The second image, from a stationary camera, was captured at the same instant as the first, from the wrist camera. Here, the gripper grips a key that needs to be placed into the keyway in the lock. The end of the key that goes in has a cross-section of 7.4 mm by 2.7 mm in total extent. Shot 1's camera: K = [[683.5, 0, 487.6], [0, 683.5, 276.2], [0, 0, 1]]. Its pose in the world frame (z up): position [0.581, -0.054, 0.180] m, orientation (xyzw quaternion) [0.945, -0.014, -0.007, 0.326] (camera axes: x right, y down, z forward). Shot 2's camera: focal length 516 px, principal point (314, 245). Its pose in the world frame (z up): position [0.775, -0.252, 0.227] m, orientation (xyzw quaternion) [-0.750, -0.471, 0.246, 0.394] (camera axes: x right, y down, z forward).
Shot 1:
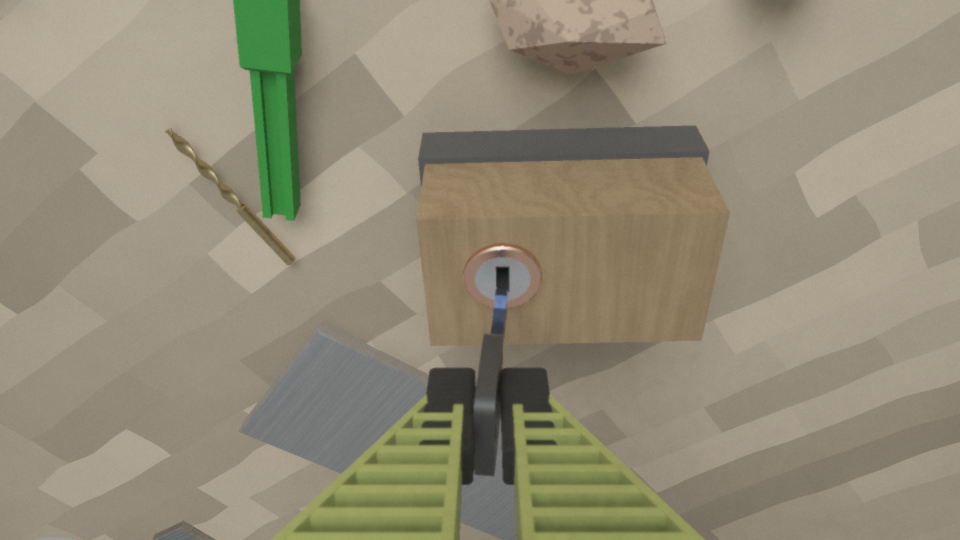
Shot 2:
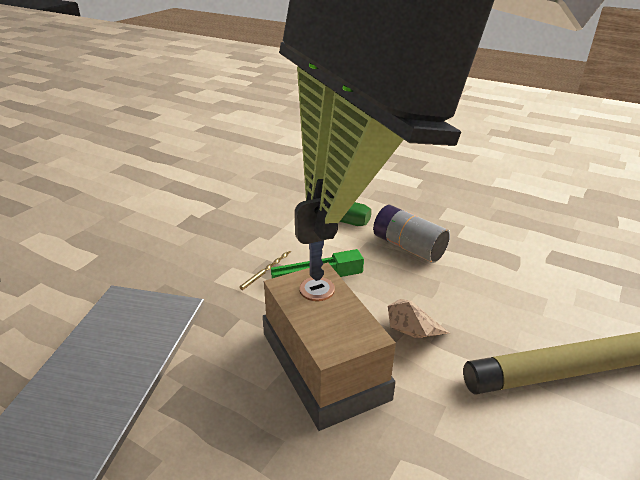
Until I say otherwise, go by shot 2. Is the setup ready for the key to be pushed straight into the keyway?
No. Tilt the key's back end 5° nearer to the camera, pivoting on its leading end. Then guide it straight in.
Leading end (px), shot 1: (502, 293)
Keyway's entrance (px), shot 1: (502, 279)
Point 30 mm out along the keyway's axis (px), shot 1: (504, 369)
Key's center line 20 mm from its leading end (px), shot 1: (495, 350)
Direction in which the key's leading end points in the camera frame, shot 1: [0.09, -0.59, 0.80]
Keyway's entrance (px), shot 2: (317, 287)
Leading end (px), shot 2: (317, 279)
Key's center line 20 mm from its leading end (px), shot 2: (316, 246)
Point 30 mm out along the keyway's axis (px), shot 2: (317, 241)
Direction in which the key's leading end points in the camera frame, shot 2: [0.01, 0.87, 0.49]
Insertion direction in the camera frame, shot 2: [0.00, 0.82, 0.57]
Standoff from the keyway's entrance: 5.2 mm
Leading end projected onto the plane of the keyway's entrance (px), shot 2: (317, 286)
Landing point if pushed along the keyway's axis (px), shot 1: (502, 279)
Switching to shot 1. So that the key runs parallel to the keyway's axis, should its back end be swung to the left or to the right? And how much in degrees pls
5° right
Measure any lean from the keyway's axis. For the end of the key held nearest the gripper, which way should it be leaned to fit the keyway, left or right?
right
